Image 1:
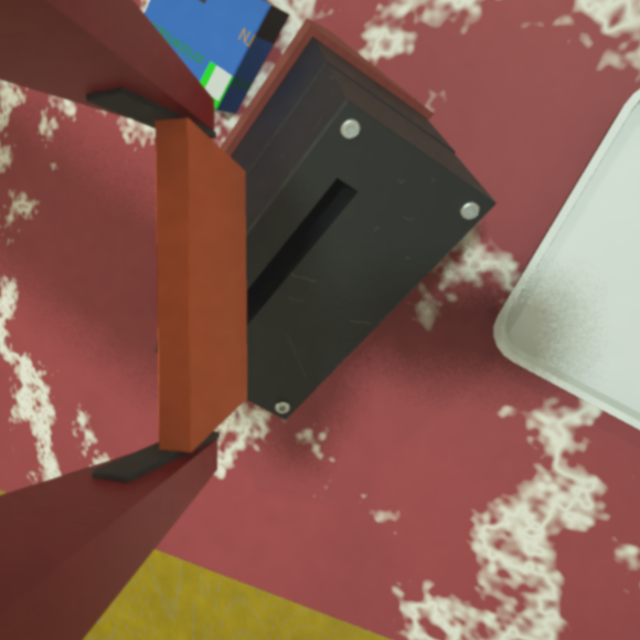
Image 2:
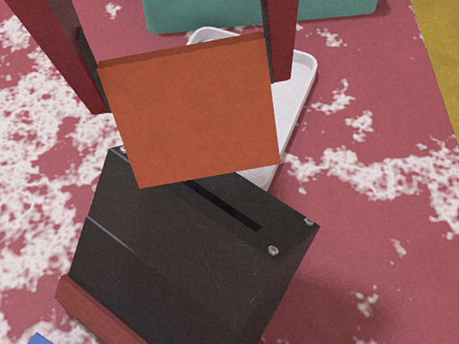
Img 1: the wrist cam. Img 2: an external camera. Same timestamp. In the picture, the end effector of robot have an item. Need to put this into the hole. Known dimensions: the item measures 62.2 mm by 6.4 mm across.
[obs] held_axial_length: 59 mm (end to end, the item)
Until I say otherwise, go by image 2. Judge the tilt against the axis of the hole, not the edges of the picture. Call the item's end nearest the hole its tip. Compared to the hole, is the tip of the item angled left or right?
Right.
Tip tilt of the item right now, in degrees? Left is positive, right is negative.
-27.3°
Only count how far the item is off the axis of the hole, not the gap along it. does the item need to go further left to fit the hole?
no
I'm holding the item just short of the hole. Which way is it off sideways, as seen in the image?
Left.
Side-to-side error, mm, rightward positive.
-2.0 mm
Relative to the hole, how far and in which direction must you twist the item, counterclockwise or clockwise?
Twist it 37.6° clockwise.
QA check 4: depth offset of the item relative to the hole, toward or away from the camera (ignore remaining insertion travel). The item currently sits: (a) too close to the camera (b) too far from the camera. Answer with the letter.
a
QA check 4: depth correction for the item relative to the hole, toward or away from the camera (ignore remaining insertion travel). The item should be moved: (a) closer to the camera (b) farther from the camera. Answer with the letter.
b
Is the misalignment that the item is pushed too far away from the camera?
No
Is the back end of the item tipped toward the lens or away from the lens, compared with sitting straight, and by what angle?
Toward the lens, 19.0°
